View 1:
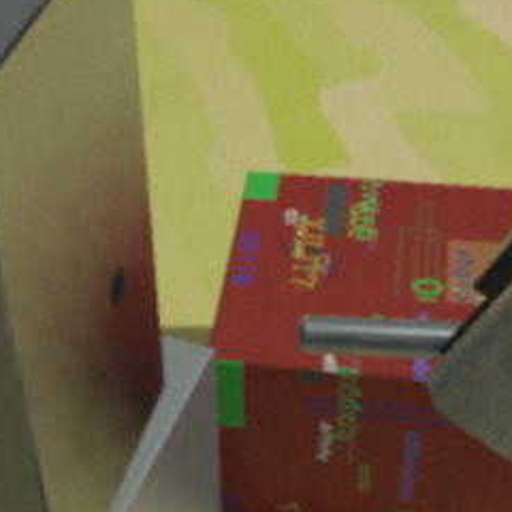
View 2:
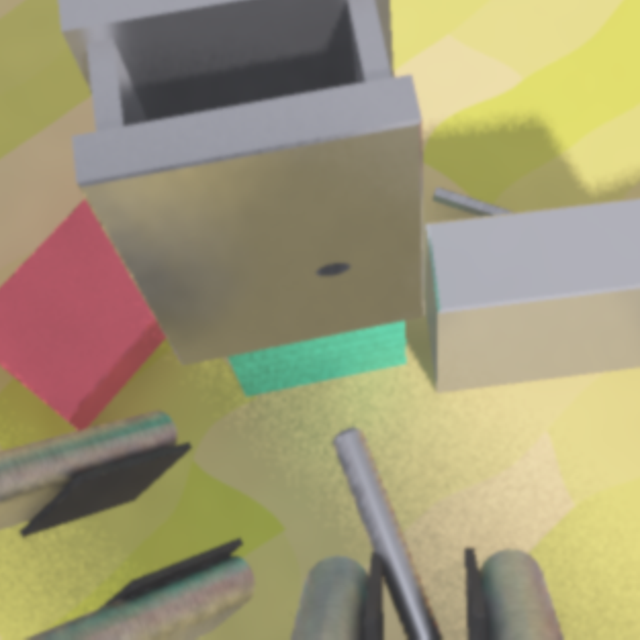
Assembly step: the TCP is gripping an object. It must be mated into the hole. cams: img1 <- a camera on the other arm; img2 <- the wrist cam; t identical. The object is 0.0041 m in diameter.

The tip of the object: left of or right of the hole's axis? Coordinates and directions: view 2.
Left

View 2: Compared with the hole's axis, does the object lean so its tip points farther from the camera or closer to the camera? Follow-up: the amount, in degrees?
0°

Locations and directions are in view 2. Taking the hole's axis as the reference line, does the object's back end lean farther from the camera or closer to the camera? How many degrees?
0°

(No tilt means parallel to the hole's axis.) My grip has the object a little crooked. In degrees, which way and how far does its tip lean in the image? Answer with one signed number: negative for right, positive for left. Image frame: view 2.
11°

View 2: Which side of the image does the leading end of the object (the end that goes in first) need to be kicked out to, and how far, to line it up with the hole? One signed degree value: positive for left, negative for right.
-11°

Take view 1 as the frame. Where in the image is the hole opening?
[117, 287]

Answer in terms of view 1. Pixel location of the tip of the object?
[298, 333]

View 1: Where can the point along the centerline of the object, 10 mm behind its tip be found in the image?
[392, 338]

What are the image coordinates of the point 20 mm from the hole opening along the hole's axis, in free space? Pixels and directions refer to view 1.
[289, 318]

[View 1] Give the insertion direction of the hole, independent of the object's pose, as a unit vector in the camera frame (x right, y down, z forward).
[-0.95, -0.18, 0.24]

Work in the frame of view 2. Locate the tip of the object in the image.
[345, 432]

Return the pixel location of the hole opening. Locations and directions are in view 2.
[333, 269]

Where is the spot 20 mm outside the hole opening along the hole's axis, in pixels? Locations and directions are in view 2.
[360, 416]

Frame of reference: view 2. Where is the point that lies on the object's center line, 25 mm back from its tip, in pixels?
[420, 628]

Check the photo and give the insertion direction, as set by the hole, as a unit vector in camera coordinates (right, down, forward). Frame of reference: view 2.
[-0.21, -0.87, 0.45]

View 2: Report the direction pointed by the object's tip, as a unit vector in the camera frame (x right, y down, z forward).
[-0.38, -0.82, 0.43]

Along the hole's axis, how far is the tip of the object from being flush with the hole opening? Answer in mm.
22 mm

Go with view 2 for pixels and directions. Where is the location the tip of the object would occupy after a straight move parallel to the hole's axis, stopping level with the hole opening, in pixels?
[317, 272]

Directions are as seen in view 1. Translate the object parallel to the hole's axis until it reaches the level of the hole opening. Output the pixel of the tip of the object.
[111, 299]
